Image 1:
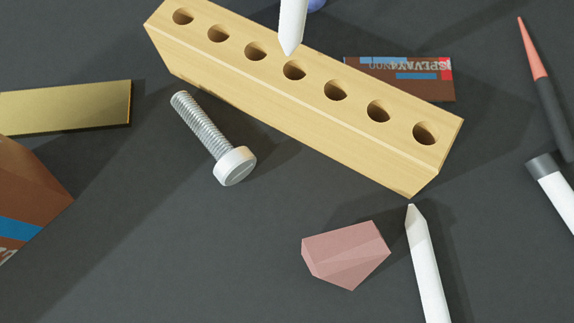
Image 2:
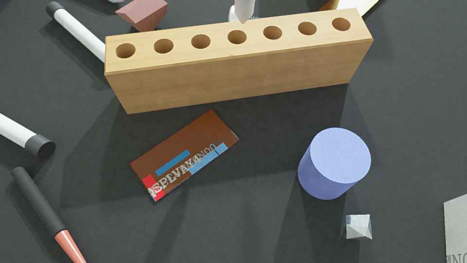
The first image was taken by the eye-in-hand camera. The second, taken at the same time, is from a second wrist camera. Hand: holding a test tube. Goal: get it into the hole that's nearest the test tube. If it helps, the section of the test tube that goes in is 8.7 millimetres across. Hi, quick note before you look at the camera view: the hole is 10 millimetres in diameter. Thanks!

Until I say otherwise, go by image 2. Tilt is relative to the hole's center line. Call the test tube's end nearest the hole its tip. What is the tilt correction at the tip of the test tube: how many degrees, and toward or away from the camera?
11.4° toward the camera
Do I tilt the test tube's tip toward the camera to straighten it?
Yes.
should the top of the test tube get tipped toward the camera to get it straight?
no
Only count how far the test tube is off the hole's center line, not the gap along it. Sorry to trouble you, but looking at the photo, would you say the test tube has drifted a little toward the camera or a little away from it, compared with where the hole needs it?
away
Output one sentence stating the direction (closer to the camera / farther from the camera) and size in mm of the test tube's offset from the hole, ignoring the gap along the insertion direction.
The test tube is 1.1 mm farther from the camera.
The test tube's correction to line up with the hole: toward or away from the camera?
Toward
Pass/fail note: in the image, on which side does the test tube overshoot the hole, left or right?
Right
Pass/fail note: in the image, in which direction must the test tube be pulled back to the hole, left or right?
Left
